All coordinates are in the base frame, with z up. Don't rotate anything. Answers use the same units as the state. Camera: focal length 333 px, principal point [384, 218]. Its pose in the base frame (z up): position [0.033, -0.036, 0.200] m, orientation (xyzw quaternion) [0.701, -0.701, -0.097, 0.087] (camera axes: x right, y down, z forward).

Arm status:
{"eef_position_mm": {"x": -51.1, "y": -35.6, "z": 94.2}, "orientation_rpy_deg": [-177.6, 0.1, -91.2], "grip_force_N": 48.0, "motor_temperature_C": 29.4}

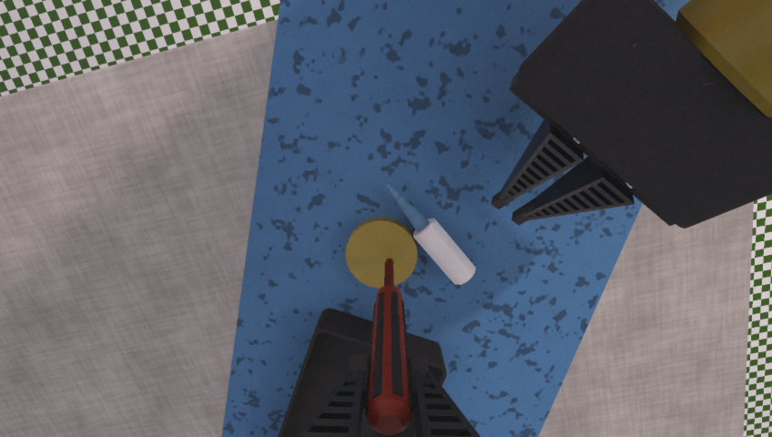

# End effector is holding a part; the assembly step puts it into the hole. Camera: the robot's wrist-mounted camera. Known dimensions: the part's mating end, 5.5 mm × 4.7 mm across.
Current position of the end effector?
{"x": -51.1, "y": -35.6, "z": 94.2}
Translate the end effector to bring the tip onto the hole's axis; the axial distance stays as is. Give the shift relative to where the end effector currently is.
{"x": -2.3, "y": -0.3, "z": 0.0}
